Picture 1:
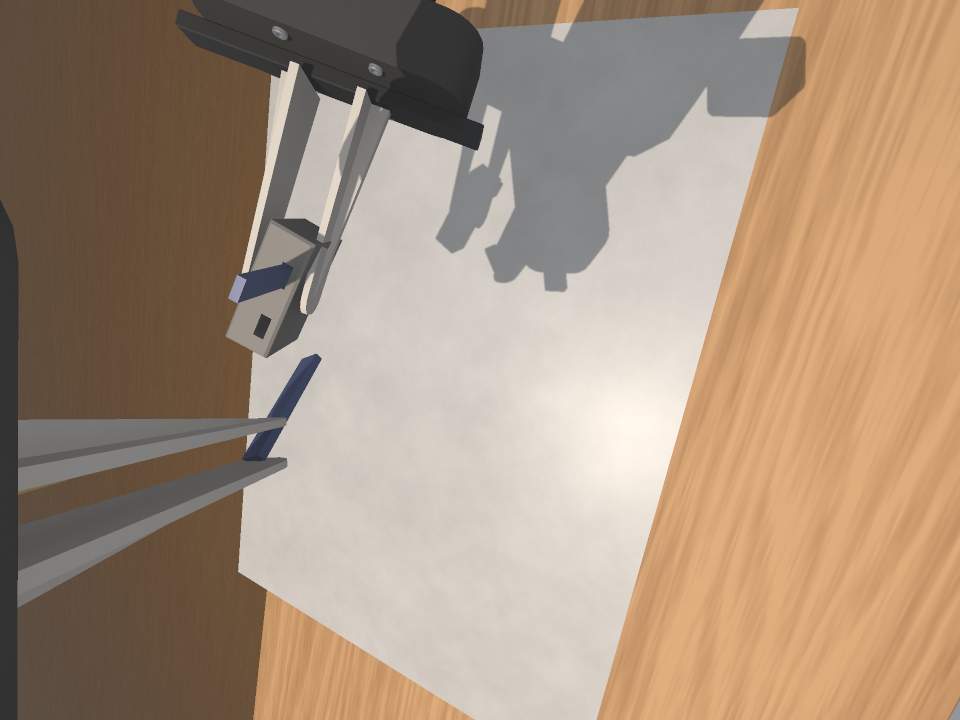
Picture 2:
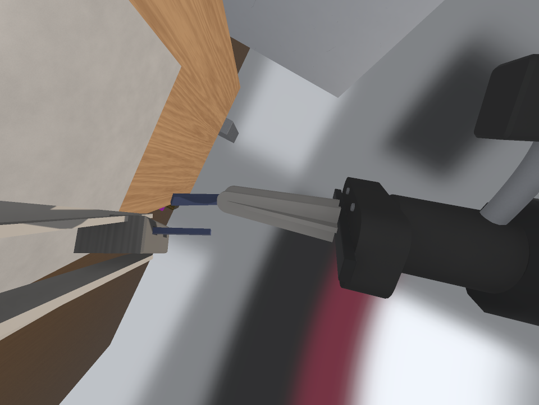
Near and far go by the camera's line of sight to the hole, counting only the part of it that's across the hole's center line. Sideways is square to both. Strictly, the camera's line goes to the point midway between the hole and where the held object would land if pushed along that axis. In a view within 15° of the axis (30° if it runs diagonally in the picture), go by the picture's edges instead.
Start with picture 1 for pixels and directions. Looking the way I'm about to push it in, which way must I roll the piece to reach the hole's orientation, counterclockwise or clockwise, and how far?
Counterclockwise, 32°.
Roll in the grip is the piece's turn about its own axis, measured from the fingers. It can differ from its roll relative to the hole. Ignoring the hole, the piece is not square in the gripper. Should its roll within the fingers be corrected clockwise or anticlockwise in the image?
Clockwise
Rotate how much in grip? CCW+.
-17°
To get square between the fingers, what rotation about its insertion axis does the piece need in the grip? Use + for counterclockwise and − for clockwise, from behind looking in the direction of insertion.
-17°
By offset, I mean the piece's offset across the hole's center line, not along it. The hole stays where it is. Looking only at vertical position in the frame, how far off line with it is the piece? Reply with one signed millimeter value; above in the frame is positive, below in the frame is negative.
-20.4 mm
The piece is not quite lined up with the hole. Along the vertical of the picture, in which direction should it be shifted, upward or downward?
Upward
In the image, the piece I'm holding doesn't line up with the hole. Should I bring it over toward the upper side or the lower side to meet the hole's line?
upper
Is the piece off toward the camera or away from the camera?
toward the camera
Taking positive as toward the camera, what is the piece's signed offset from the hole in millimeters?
+10.6 mm
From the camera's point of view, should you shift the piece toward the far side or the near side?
The far side
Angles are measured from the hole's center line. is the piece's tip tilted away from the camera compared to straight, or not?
no
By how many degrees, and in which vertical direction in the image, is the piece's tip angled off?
20° up
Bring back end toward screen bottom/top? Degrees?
Toward screen top, 20°
